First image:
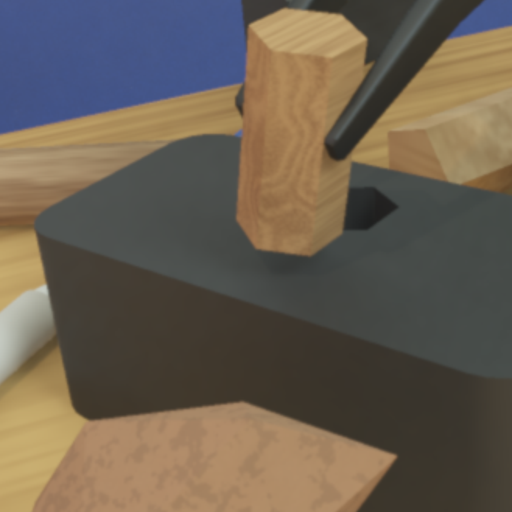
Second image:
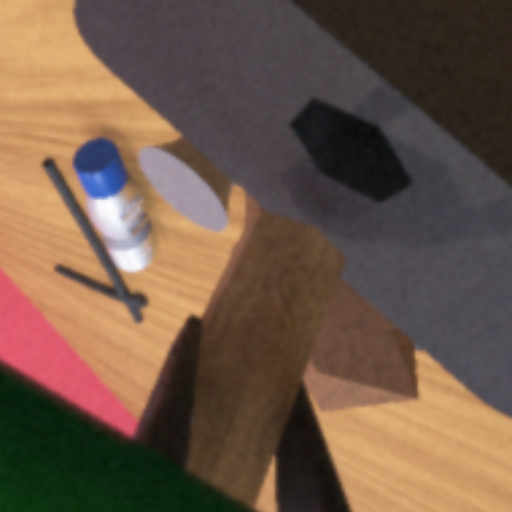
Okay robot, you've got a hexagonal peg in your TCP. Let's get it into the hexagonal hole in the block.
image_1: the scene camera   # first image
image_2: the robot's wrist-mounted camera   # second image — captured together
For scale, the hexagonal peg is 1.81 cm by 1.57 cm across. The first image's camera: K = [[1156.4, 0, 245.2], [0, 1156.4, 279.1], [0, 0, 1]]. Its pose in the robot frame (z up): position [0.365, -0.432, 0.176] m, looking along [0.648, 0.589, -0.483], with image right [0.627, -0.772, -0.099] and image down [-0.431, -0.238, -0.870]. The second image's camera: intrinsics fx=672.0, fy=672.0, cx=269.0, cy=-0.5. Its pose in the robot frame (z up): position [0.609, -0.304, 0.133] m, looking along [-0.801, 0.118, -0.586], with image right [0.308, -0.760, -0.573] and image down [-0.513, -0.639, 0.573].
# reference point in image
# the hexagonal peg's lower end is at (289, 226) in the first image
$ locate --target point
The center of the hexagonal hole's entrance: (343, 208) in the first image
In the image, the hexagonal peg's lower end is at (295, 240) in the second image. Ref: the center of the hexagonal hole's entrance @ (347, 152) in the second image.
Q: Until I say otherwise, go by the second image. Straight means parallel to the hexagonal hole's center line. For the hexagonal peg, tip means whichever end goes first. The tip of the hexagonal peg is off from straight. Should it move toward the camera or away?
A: away

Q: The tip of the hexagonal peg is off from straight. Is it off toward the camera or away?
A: toward

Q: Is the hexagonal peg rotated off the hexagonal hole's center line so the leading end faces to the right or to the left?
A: Left

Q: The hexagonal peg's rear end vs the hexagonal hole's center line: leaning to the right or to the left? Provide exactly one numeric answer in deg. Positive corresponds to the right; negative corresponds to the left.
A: 11

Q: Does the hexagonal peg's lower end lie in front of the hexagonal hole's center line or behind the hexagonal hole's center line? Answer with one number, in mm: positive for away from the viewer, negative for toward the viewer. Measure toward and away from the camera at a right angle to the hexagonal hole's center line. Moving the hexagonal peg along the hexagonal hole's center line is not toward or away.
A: 21.6

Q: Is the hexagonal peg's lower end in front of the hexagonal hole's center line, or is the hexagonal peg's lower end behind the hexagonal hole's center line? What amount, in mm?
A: 21.6 mm behind
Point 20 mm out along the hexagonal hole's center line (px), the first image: (336, 107)
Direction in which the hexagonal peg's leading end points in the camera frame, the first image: [-0.06, 0.81, 0.59]
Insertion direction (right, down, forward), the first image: [0.10, 0.87, 0.48]
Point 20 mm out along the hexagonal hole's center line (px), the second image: (269, 262)
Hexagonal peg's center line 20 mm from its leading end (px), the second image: (242, 363)
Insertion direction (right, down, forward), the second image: [0.57, -0.57, 0.59]
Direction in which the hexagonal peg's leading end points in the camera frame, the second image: [0.41, -0.69, 0.60]
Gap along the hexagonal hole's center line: 6.7 mm
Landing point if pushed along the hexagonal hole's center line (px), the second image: (316, 209)
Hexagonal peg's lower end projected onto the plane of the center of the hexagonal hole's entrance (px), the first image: (292, 261)
